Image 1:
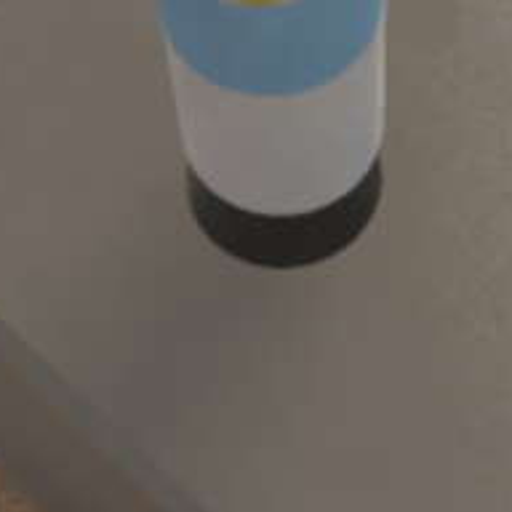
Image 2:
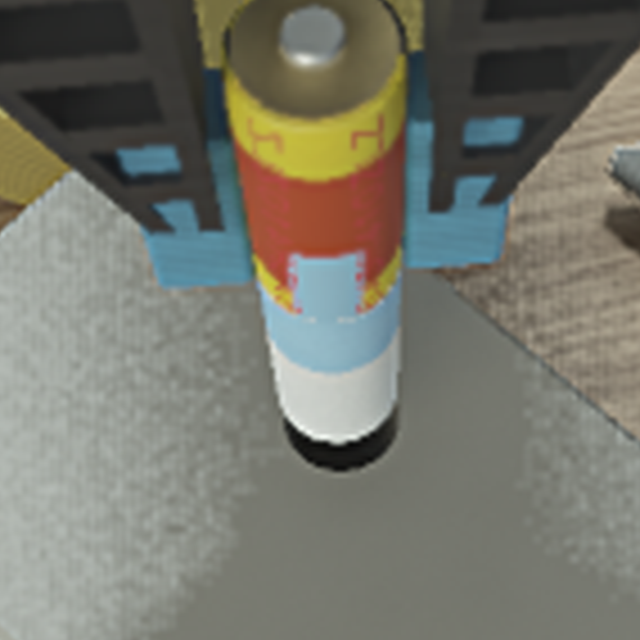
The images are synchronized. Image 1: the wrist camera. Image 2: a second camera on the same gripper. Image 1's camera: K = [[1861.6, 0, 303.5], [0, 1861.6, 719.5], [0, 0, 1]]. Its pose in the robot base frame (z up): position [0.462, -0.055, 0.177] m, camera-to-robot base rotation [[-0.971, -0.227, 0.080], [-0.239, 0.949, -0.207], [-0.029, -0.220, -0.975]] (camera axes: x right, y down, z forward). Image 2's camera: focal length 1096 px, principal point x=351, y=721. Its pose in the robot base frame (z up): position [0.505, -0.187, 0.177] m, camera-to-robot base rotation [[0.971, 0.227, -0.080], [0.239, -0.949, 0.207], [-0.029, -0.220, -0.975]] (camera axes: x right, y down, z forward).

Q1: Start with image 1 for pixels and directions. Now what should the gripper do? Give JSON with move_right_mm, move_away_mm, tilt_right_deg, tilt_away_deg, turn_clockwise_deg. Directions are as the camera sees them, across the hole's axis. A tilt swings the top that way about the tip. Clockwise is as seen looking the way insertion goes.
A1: {"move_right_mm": -0.2, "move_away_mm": -0.1, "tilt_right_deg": 0, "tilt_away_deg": 0, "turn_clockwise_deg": 0}
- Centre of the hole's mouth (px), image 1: x=283, y=178
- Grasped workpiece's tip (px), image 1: x=282, y=125
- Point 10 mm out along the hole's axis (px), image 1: x=278, y=105
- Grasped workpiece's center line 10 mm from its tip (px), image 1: x=275, y=44
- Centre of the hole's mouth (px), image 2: x=341, y=417
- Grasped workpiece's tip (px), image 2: x=337, y=388
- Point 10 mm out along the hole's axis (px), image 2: x=338, y=375
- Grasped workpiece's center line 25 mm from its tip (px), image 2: x=328, y=256
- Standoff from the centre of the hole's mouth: 7 mm
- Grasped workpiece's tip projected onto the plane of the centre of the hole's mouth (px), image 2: x=340, y=417
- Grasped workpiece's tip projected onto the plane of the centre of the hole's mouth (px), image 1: x=286, y=177
